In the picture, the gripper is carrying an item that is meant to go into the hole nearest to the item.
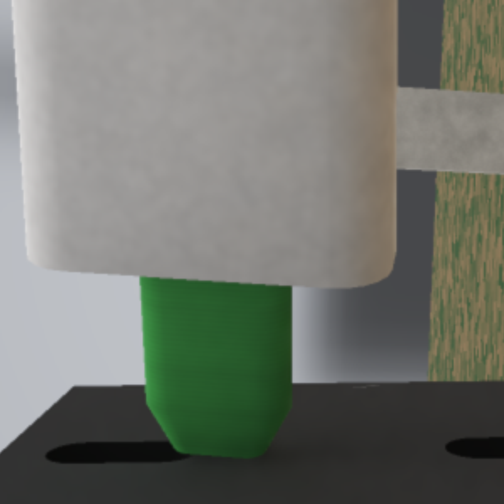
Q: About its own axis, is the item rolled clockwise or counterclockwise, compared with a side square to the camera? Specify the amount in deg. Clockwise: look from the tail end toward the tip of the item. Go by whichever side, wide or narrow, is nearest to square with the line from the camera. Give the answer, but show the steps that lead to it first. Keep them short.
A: Across its tip, its midline runs from (175, 442) to (266, 449)
Square to the camera, that would run from (173, 448) to (267, 442)
So it's rolled about 14° clockwise
=> Clockwise, 14°
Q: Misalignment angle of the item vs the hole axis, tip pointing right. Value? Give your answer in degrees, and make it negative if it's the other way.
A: 1
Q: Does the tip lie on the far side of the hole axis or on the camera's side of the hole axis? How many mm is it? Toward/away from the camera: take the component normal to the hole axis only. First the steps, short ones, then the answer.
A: Tip at (220, 445), hole at (122, 452)
Gap along the axis ≈ 0.5 mm
Pushed straight in, it lands at (220, 454)
Its miss has a component of 9.4 px towards the camera
Scale that way ≈ 5.26 px/mm
Offset = 9.4 / 5.26 = 1.8 mm
=> Camera's side, 1.8 mm
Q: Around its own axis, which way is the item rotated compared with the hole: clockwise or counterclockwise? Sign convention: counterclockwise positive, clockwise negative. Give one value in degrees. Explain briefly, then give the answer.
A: Across its tip, its midline runs from (175, 442) to (266, 449)
Matched to the hole, that would run from (173, 444) to (267, 446)
So it's rolled about 6° clockwise
=> -6
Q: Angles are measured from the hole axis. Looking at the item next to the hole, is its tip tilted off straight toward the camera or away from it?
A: Its tip is tilted off away from the camera.
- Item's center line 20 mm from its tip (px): (211, 114)
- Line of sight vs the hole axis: 73°
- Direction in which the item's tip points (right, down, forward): [-0.03, 0.94, 0.34]
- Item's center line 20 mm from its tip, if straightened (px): (212, 104)
